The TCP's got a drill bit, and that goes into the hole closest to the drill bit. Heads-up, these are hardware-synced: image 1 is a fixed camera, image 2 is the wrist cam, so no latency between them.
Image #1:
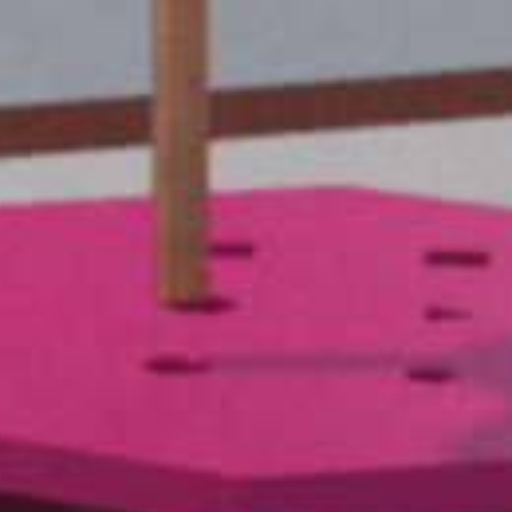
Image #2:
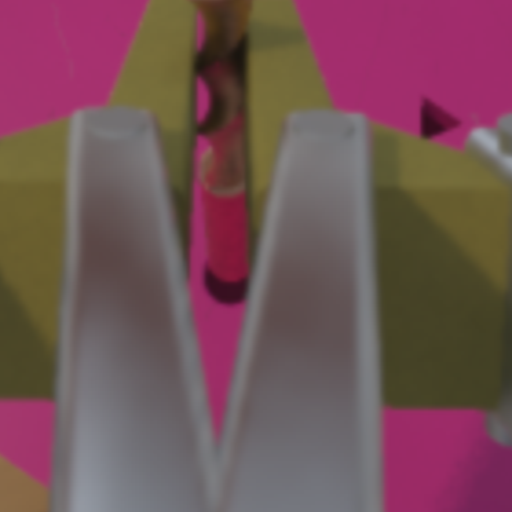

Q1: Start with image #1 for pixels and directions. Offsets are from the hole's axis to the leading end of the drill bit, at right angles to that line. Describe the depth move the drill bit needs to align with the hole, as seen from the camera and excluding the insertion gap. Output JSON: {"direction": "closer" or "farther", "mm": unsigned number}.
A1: {"direction": "closer", "mm": 1.1}
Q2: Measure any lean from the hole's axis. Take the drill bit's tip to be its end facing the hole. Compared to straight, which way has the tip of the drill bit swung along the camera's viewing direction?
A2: Toward the camera
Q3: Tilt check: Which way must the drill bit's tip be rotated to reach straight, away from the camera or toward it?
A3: The tip must be rotated 4.4° away from the camera.
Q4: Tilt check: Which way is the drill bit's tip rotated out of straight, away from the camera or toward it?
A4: The tip is rotated 4.4° toward the camera.
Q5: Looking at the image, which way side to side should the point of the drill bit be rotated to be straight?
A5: Left
